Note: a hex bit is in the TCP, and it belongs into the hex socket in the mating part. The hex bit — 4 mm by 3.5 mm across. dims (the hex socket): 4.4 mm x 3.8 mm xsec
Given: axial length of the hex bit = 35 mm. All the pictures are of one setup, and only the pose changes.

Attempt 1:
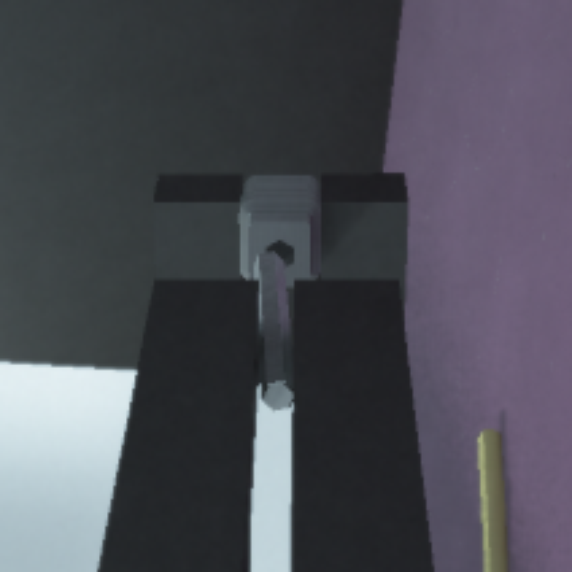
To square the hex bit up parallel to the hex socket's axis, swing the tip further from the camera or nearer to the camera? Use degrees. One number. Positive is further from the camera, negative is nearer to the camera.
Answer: 8

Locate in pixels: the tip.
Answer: (268, 263)

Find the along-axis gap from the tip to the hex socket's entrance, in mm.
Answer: 8.7

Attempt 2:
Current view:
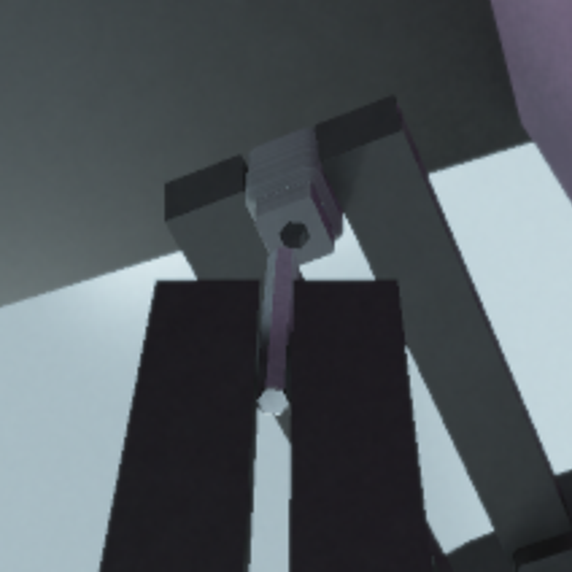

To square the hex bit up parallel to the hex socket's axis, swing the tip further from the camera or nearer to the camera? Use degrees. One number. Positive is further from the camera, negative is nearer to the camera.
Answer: 1

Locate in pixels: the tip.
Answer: (283, 258)

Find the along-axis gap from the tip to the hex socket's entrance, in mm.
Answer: 9.2

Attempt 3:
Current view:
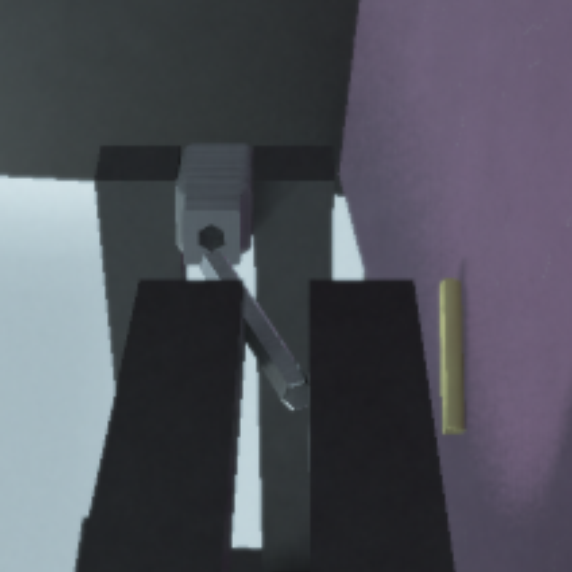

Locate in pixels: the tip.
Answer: (213, 263)

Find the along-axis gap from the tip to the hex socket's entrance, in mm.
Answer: 24.8

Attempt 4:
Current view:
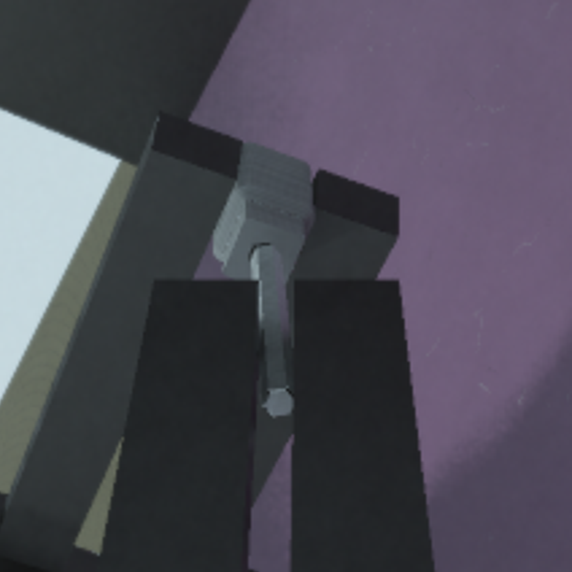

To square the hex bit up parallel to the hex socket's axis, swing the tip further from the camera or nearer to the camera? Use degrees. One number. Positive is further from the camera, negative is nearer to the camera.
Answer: 1

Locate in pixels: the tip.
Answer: (266, 256)

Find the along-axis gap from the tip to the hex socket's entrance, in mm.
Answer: 2.1

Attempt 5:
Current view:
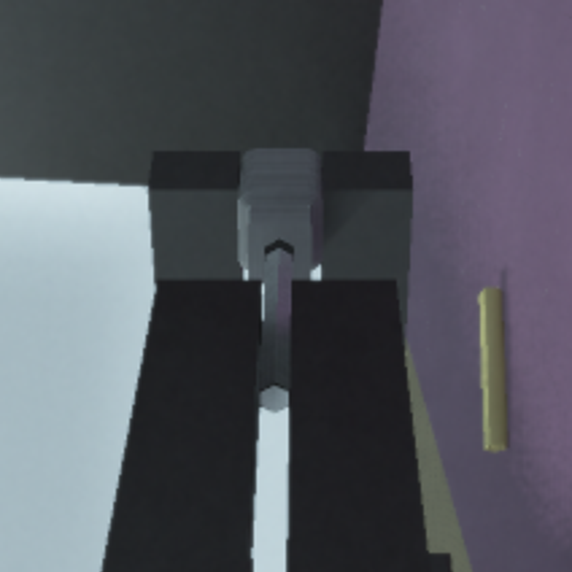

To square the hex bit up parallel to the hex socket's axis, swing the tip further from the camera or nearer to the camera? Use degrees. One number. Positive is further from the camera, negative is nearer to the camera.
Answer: 0

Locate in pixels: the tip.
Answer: (279, 261)

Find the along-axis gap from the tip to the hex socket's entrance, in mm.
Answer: 2.3

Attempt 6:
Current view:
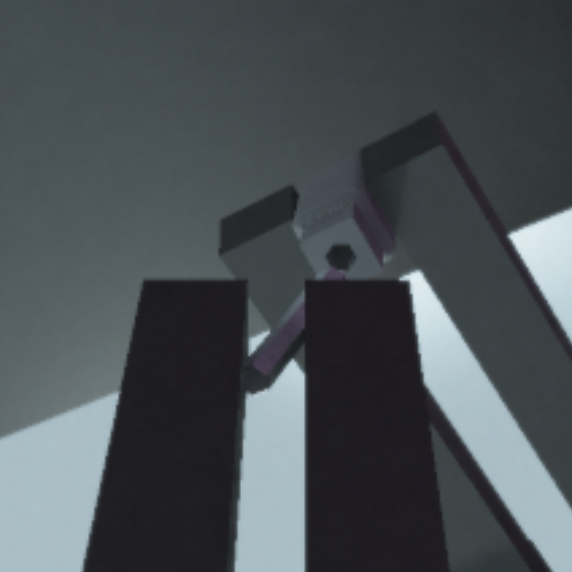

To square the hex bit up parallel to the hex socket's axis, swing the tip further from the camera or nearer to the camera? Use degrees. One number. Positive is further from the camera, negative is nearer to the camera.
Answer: -4

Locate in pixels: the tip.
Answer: (332, 280)

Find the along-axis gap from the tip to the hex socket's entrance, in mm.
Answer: 10.4

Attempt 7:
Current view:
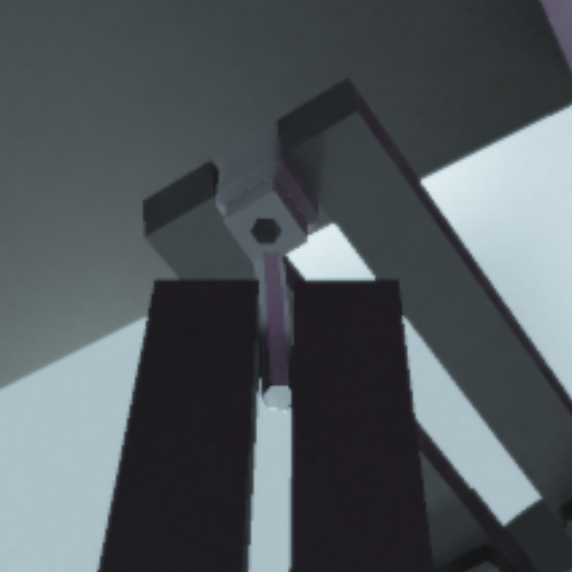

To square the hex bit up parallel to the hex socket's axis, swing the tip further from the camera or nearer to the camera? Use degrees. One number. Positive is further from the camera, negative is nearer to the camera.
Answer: -1

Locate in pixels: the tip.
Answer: (269, 263)

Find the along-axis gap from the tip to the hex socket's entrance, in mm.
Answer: 12.2
